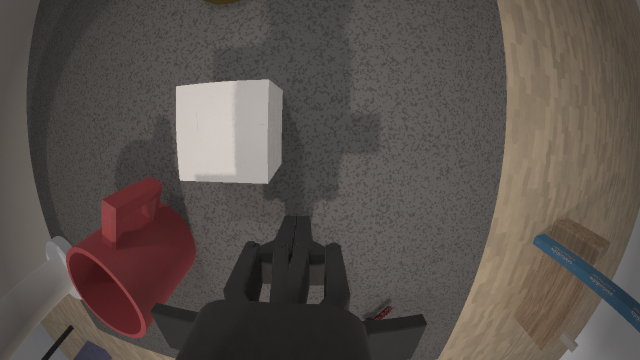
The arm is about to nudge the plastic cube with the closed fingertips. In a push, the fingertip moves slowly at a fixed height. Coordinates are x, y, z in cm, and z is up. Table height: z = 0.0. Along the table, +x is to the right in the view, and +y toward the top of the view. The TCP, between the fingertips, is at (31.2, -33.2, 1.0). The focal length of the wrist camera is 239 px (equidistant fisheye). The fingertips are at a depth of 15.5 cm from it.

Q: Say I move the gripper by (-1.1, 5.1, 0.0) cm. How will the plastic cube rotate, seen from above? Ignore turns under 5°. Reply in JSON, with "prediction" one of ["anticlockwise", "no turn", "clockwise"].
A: {"prediction": "anticlockwise"}

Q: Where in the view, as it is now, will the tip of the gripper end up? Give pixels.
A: (277, 152)

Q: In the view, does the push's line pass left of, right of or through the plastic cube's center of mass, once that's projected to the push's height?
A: Right of it

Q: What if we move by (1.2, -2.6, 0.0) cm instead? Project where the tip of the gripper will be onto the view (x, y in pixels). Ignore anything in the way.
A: (315, 261)

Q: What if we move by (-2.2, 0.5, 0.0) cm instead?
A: (263, 222)
